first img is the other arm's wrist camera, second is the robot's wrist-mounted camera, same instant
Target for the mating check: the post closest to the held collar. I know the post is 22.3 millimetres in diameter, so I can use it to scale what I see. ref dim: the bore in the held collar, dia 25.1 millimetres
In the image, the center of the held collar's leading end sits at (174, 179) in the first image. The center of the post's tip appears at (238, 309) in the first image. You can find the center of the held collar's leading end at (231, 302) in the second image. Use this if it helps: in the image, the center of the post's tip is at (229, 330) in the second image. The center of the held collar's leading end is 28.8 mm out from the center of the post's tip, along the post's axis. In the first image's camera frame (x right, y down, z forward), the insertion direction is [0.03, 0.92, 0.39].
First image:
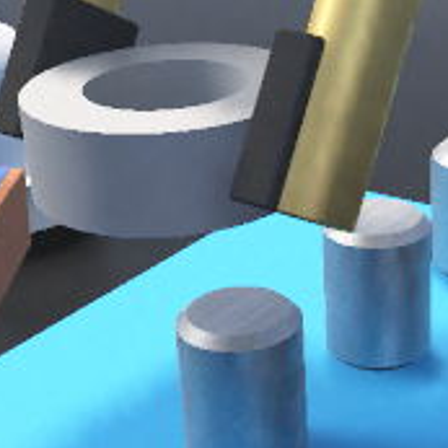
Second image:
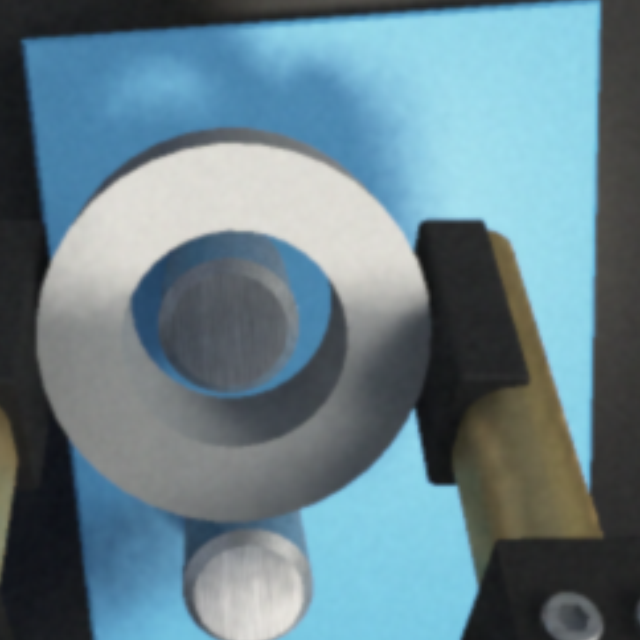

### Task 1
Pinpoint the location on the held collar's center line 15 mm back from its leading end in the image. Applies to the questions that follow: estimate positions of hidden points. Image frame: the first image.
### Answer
(166, 87)
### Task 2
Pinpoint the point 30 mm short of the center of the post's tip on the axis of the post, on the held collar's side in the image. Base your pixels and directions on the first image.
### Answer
(228, 147)
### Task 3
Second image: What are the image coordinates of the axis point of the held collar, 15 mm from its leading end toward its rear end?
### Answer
(234, 339)
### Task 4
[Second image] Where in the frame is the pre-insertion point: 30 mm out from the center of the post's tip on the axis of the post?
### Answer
(234, 403)
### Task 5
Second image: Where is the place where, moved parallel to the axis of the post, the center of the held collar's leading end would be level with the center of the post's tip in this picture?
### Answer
(226, 248)
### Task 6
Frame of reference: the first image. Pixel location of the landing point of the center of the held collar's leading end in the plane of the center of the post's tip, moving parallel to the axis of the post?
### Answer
(188, 341)
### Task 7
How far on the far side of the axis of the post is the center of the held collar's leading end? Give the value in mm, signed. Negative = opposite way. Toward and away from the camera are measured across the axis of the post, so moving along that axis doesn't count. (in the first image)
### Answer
-10
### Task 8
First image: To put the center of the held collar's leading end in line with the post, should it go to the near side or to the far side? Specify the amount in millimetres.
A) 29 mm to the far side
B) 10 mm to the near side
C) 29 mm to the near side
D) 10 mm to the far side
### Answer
D
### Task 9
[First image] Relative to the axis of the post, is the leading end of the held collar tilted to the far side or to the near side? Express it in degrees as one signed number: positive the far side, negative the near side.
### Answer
0.4
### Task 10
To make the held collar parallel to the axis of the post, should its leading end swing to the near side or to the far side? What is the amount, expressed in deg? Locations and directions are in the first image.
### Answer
near side, 0.4°
